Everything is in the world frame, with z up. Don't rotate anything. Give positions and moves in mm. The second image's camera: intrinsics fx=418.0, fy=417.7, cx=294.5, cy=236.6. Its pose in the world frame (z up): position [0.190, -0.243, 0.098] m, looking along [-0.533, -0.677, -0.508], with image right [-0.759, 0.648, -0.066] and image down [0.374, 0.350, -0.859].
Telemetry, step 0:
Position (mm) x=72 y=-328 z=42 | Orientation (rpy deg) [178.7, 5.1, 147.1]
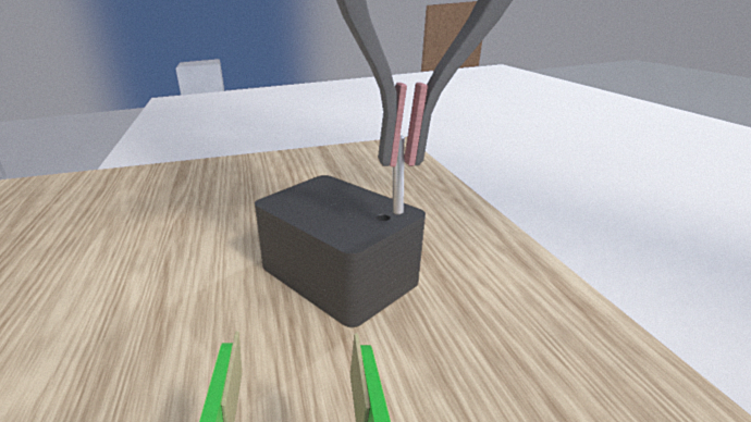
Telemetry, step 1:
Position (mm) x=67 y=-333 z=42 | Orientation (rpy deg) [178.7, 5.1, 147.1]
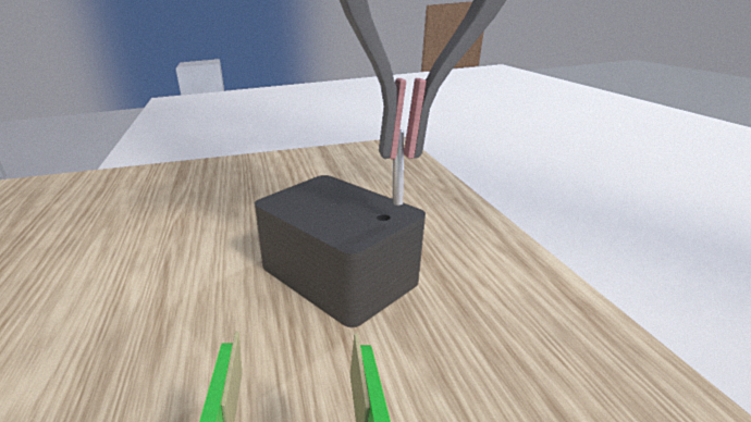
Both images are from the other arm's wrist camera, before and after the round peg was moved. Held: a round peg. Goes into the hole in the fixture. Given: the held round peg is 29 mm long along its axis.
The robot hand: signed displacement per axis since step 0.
x=-5 y=-5 z=0

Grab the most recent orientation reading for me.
[178.7, 5.1, 147.1]

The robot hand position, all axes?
x=67 y=-333 z=42

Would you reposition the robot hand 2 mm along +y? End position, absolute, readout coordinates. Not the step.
x=67 y=-331 z=42
